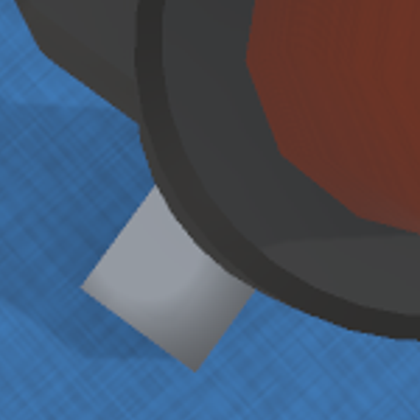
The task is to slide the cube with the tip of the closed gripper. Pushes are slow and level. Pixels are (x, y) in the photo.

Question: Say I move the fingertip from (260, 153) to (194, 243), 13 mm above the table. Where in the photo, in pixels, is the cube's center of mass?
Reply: (177, 270)

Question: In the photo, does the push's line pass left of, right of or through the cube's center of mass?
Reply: Through it

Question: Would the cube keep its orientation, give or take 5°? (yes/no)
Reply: yes
